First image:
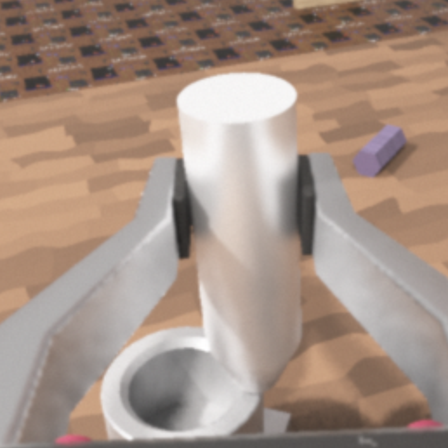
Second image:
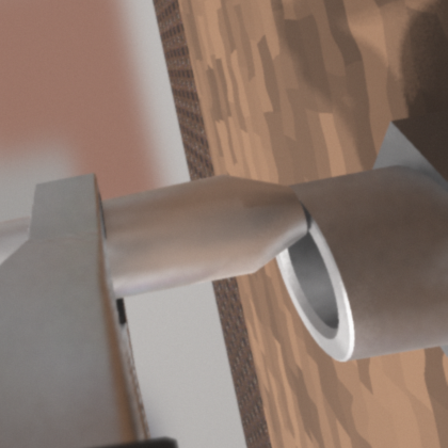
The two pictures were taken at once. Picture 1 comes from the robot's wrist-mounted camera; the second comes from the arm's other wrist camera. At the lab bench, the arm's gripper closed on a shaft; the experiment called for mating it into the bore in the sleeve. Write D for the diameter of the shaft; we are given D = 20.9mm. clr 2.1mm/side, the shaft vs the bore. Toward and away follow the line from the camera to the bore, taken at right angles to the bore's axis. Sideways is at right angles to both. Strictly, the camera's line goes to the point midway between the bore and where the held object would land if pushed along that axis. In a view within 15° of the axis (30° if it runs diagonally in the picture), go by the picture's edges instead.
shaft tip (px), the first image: [256, 375]
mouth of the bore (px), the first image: [182, 381]
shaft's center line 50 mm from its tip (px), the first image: [243, 188]
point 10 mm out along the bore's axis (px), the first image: [179, 349]
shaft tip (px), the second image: [294, 209]
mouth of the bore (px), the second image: [302, 268]
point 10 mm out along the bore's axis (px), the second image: [258, 276]
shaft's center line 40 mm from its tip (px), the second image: [113, 246]
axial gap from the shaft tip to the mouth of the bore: 1.2 mm
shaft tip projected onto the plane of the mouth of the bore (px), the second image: [300, 208]
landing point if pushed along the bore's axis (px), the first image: [256, 378]
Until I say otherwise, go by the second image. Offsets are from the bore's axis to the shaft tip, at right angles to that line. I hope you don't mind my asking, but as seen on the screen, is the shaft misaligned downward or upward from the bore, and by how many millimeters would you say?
Upward, 12.0 mm
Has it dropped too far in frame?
No
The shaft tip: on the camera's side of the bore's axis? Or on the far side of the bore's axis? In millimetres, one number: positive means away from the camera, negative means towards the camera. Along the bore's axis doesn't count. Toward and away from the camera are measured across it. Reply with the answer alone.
-11.8
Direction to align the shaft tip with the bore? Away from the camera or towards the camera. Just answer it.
away
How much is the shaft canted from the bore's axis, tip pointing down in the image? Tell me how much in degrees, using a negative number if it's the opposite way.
-1
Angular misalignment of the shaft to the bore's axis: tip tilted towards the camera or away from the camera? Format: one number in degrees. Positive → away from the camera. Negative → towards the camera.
-2
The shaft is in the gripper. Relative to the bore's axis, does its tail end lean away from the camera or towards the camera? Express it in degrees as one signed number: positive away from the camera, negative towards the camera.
2
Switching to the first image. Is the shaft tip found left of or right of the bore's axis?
right
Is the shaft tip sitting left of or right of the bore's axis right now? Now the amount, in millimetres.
right, 16.8 mm
